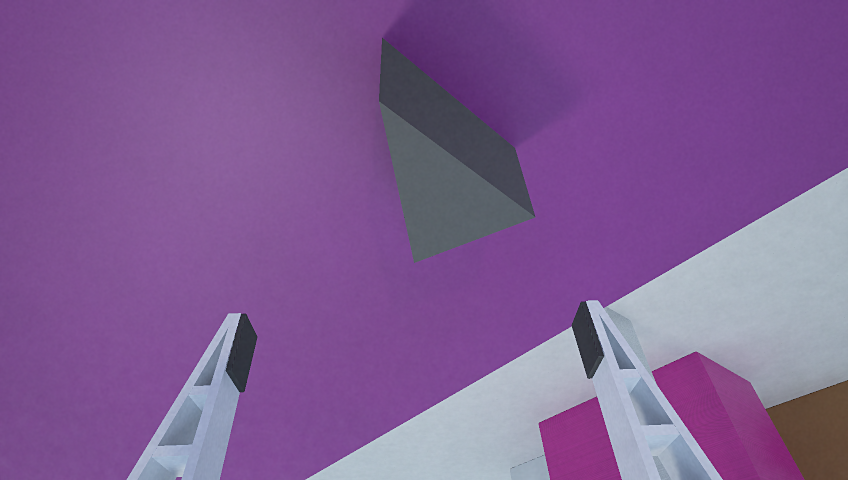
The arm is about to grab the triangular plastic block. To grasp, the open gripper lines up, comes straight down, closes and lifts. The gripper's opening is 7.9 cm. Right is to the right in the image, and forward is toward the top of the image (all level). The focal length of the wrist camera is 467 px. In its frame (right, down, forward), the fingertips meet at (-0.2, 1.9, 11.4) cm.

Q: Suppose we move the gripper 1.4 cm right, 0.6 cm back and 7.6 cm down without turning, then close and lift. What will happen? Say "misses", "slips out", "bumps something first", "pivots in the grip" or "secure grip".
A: secure grip
